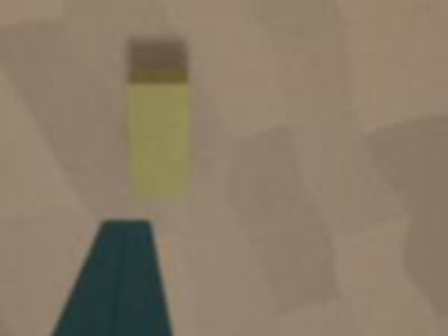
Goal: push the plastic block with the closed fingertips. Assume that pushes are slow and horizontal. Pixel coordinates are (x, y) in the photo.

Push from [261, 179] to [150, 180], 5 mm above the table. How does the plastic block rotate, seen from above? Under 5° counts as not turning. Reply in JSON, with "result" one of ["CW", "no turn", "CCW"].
{"result": "CW"}
